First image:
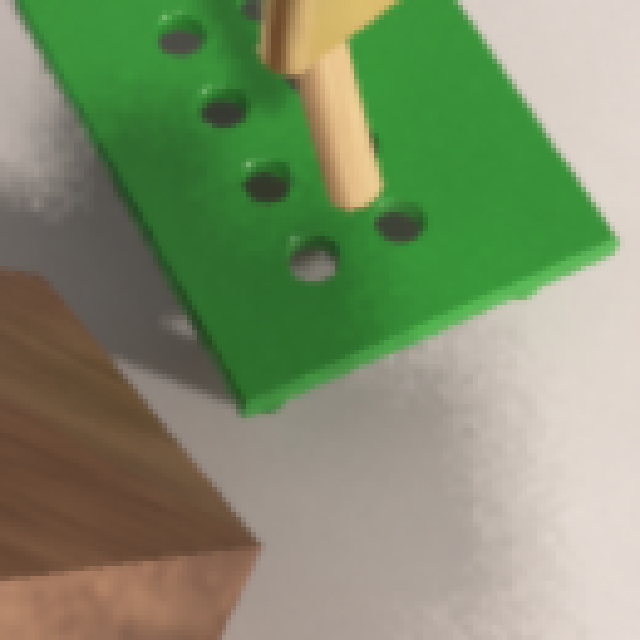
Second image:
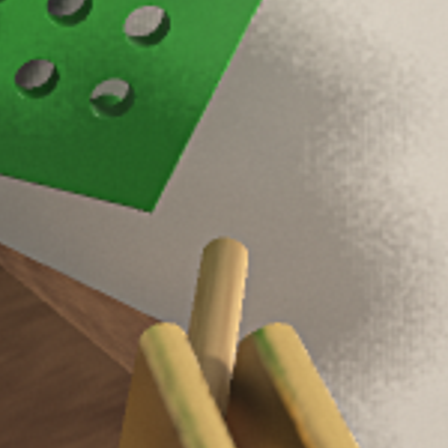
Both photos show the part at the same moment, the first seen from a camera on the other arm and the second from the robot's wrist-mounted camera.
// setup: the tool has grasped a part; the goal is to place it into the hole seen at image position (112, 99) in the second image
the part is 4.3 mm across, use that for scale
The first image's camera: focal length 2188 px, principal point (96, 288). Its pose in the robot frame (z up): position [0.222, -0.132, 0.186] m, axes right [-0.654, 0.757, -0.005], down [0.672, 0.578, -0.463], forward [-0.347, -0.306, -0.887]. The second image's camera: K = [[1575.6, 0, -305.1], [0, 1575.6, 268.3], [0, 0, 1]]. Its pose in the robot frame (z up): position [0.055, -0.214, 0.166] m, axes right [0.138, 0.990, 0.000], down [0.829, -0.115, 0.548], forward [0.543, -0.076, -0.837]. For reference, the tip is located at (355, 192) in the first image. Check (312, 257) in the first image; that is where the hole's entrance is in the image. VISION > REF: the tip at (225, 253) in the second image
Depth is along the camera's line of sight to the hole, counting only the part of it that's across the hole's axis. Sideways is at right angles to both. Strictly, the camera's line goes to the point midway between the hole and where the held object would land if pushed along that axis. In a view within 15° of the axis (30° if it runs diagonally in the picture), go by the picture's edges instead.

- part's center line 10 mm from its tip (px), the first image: (331, 103)
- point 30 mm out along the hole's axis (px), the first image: (344, 74)
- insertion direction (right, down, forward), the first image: [0.00, 0.46, 0.89]
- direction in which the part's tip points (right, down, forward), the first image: [0.26, 0.64, 0.72]
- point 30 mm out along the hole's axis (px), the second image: (183, 246)
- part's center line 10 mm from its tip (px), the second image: (216, 311)
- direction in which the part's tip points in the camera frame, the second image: [0.34, -0.55, 0.76]
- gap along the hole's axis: 25 mm
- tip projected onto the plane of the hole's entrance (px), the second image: (163, 133)
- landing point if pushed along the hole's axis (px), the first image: (327, 331)
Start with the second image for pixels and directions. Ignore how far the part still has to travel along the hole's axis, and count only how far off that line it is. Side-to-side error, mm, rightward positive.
3 mm
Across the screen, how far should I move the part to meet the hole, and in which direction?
3 mm to the left
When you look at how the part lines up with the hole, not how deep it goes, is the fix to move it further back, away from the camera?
No
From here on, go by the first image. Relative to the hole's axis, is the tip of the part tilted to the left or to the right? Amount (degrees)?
17 degrees right
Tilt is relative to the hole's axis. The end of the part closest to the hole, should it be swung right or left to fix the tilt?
It should be swung left.
